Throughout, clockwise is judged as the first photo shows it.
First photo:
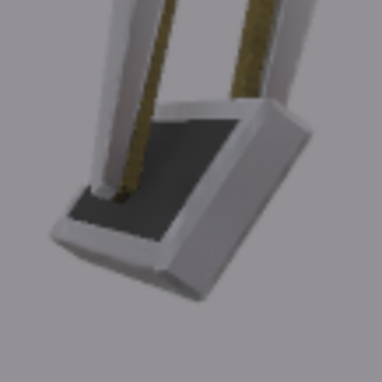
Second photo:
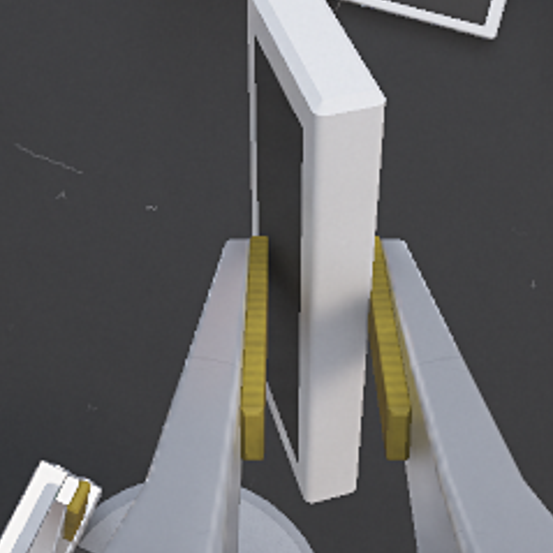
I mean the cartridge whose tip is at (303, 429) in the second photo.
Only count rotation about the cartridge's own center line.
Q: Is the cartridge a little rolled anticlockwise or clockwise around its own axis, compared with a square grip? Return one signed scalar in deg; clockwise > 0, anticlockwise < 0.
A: 17
